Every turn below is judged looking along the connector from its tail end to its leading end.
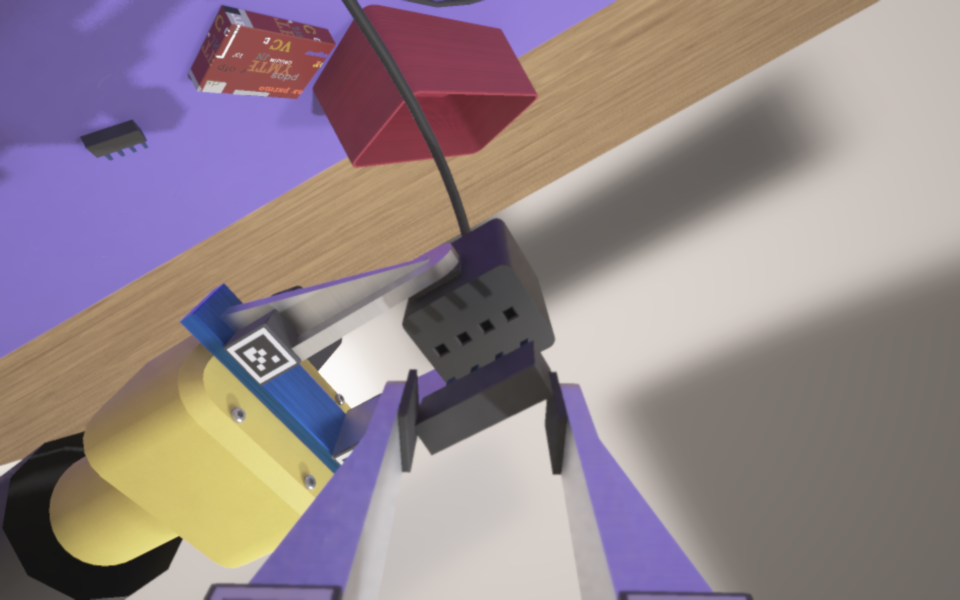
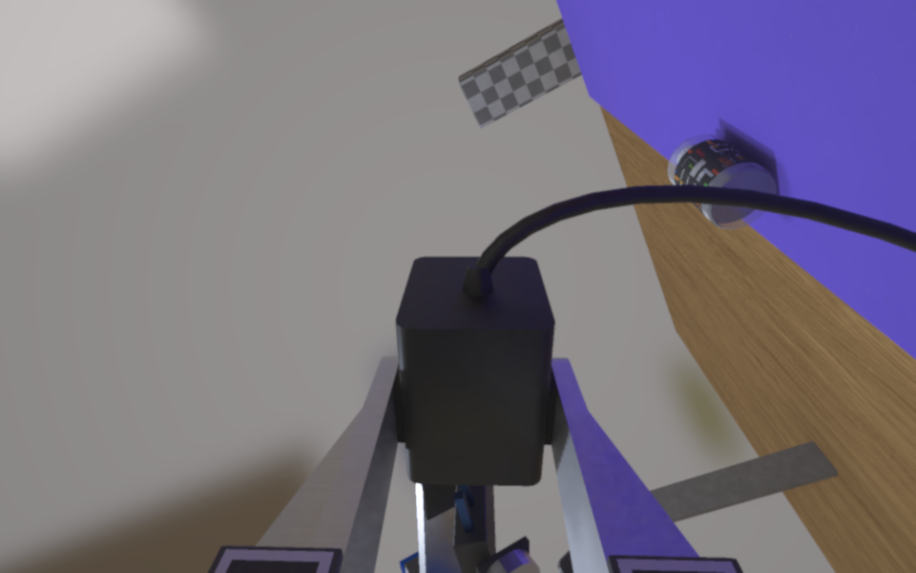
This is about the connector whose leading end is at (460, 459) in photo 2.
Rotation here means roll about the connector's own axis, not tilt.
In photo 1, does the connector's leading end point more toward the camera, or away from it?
Away

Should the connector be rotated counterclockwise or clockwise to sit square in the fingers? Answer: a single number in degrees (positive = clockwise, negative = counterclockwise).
32

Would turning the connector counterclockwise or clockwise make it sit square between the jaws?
Clockwise
